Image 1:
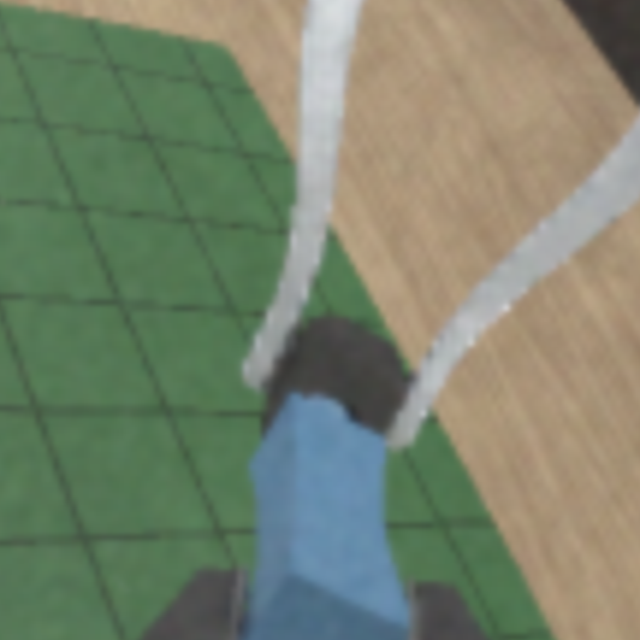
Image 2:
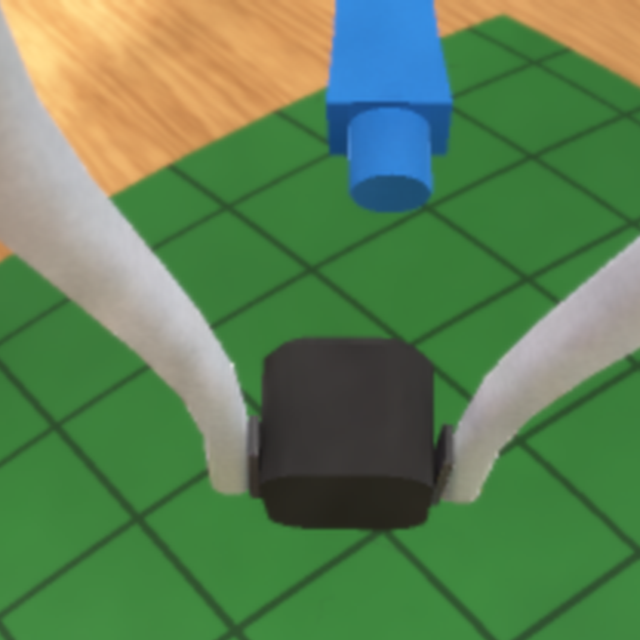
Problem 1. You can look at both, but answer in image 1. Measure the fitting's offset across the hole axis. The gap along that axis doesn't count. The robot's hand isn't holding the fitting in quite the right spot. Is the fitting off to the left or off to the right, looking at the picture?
It's off to the left.
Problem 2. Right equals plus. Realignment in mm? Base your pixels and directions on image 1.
2 mm
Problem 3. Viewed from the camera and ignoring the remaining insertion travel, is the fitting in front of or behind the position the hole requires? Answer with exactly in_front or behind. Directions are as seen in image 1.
in_front
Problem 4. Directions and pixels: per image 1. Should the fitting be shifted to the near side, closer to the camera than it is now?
No
